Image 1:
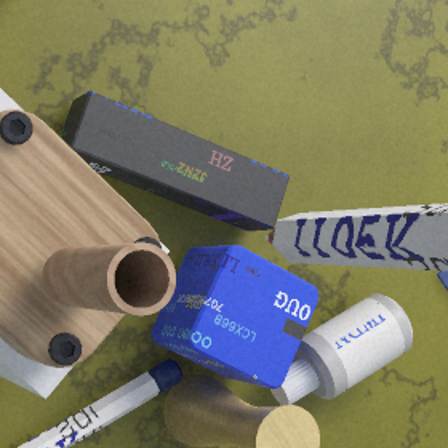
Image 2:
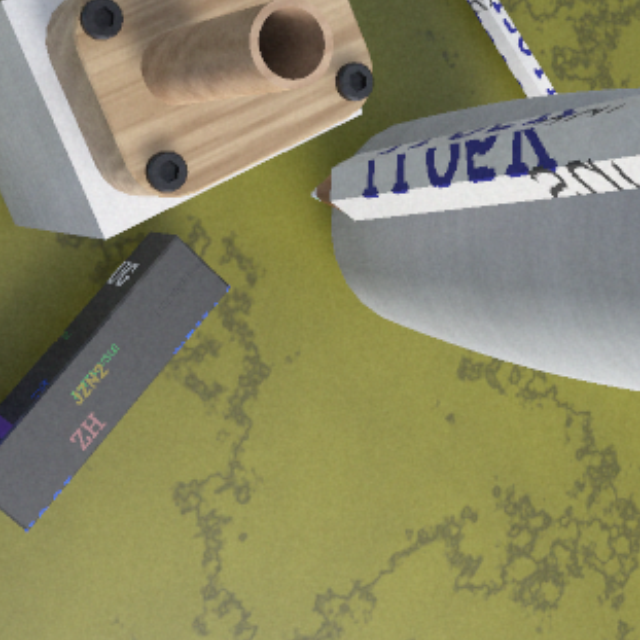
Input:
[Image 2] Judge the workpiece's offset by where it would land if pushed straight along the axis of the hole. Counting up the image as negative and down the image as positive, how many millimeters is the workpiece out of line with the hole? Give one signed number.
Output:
+19.8 mm

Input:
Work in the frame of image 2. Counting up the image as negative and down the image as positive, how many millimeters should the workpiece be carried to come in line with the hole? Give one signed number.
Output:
-19.8 mm

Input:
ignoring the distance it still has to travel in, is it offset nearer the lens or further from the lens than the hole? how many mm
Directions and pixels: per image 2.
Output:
nearer the lens, 3.4 mm

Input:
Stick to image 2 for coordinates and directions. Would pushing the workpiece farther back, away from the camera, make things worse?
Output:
No

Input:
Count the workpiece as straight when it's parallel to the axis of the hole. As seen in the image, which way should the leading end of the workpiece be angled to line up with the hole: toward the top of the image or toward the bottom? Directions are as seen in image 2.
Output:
top

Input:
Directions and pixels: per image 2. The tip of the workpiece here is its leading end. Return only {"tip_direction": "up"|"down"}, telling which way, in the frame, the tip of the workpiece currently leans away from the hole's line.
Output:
{"tip_direction": "down"}

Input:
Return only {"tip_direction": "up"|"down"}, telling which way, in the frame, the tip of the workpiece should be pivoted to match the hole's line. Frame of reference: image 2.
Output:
{"tip_direction": "up"}
